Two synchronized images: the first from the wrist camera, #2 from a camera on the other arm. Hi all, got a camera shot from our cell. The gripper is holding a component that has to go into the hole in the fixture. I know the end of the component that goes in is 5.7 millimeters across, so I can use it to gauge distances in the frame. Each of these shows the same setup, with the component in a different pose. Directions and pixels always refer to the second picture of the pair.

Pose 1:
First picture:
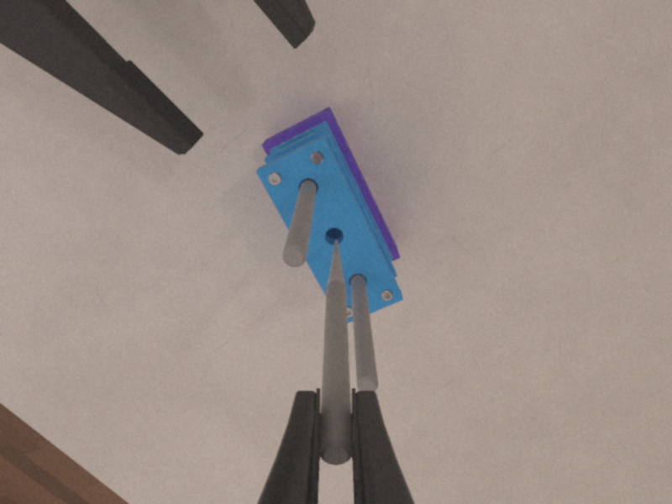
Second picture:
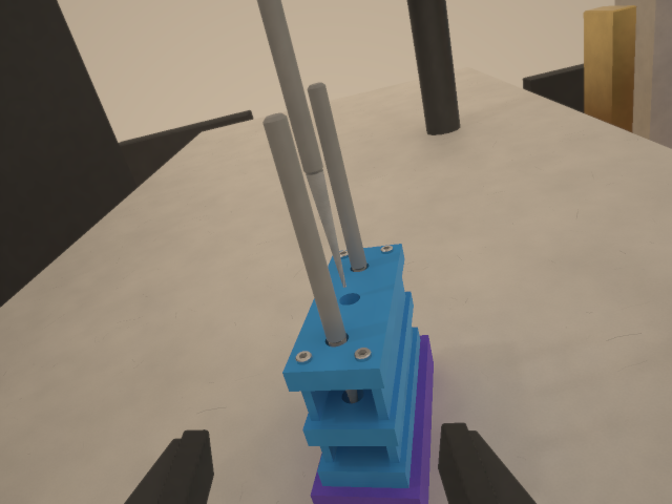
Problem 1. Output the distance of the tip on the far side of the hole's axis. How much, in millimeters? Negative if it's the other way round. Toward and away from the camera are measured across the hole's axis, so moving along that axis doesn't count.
+1

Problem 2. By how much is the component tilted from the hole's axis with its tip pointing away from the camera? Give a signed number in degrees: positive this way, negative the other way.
0

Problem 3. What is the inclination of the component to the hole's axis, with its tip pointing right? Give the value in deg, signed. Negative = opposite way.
0

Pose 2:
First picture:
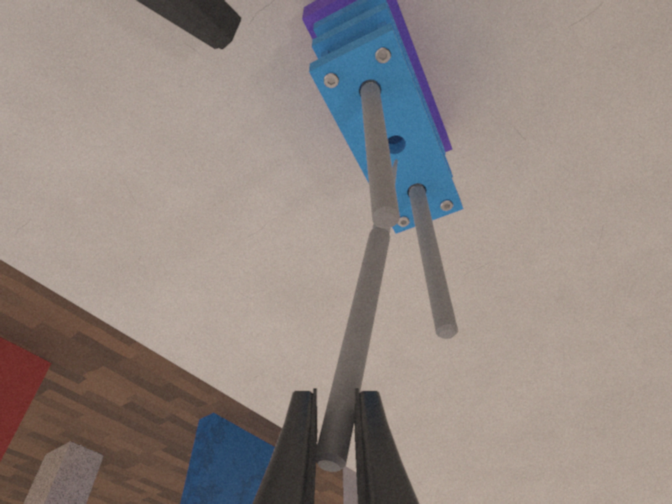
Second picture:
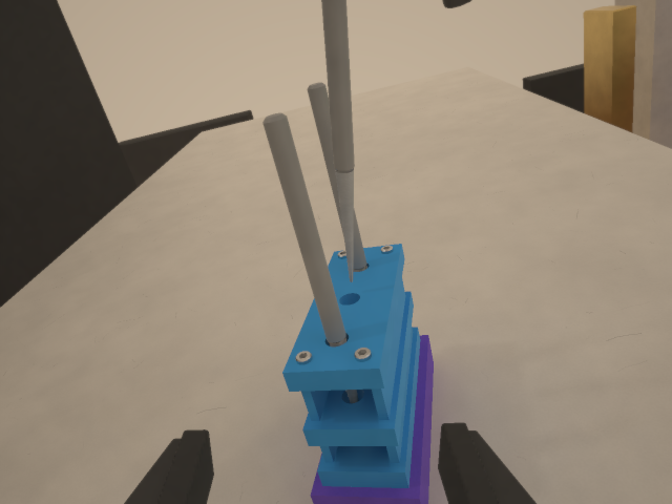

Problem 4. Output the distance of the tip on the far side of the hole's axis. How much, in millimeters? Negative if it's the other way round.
+2

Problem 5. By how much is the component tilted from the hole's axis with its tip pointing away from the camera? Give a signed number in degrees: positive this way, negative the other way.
+8

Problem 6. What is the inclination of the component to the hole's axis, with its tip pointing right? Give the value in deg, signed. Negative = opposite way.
-8

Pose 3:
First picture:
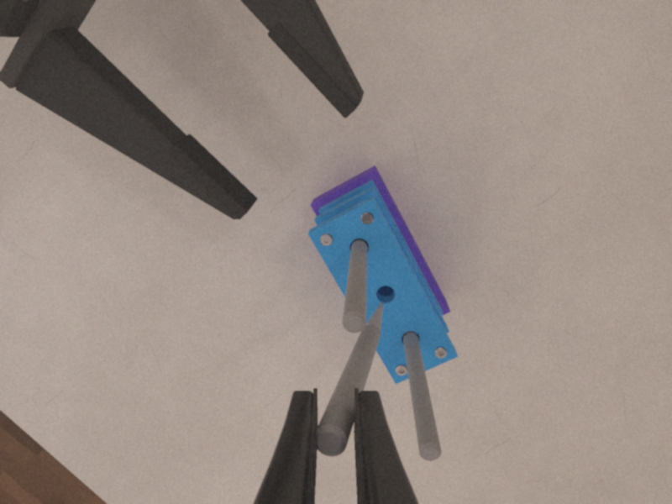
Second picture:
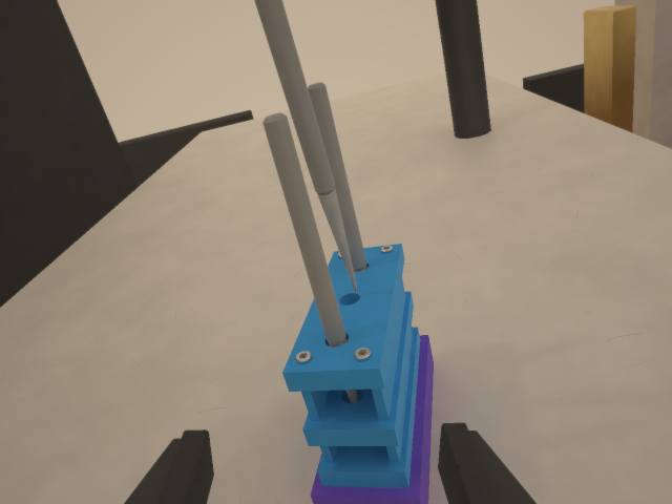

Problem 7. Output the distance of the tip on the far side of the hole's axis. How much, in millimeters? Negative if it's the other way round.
+1

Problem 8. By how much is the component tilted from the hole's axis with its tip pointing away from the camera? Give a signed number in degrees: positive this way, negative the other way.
+11

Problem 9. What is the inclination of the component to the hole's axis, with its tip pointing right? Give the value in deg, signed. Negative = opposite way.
+2

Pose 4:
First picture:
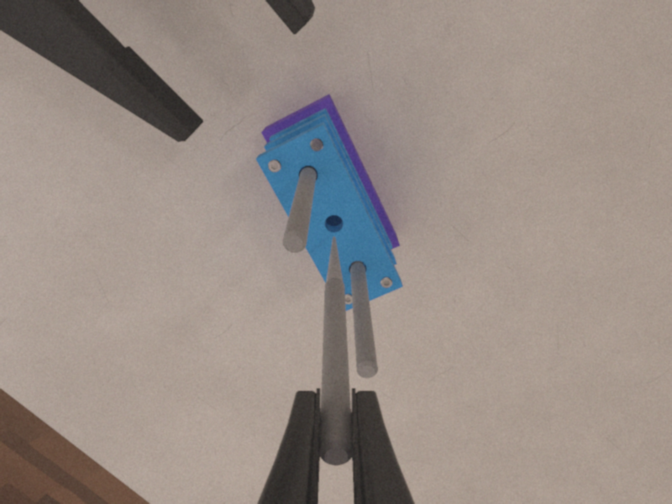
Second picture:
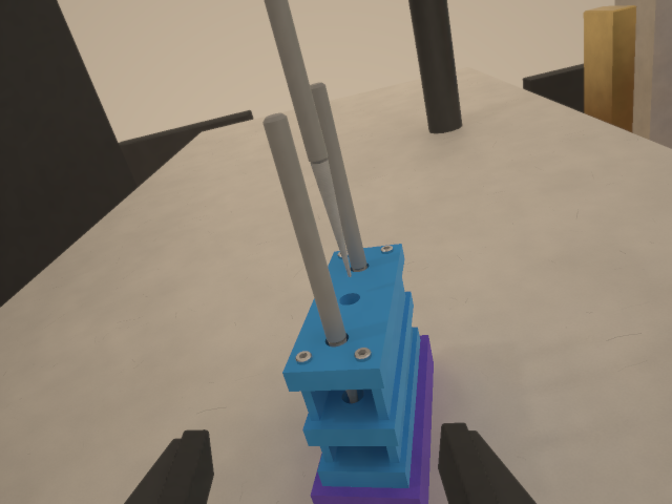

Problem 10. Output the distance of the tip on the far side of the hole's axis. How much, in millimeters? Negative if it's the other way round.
+2

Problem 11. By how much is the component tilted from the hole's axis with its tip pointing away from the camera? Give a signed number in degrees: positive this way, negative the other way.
0

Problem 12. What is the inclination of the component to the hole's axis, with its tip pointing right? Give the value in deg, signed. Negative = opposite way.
+1

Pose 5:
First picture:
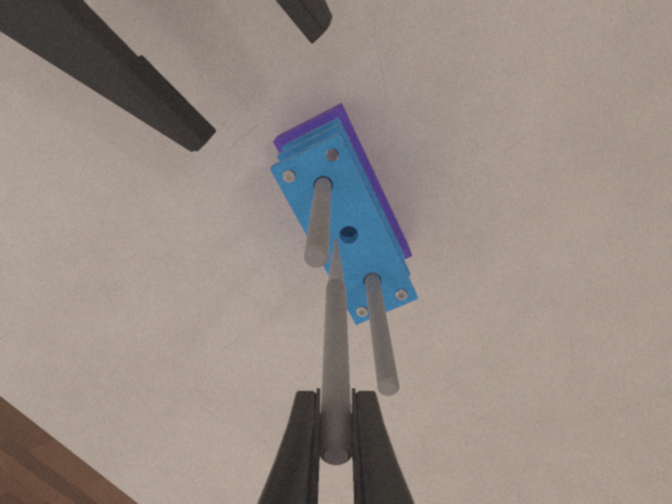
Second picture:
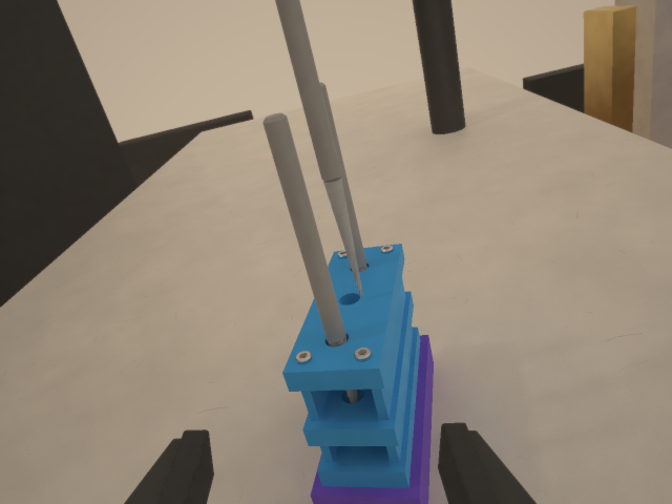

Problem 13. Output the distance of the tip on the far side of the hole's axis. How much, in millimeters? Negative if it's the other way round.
-3

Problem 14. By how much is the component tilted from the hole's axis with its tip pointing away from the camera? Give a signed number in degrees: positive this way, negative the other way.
0

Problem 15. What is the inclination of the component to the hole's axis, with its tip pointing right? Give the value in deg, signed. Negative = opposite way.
0

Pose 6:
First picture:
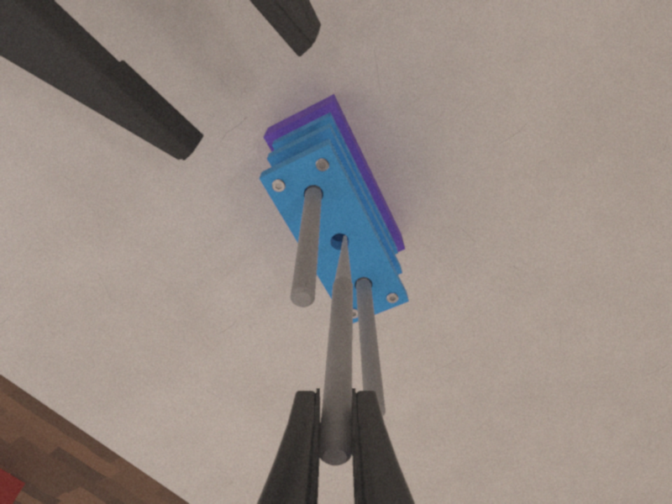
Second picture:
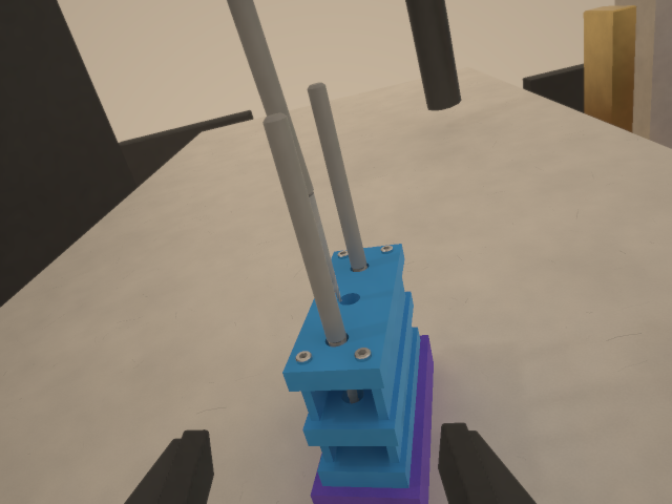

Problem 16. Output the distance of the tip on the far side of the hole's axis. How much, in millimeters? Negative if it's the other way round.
0

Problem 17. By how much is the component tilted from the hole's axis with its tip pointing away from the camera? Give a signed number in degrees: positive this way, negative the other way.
+6

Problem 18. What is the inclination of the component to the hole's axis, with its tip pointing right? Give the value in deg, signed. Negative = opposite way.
+3
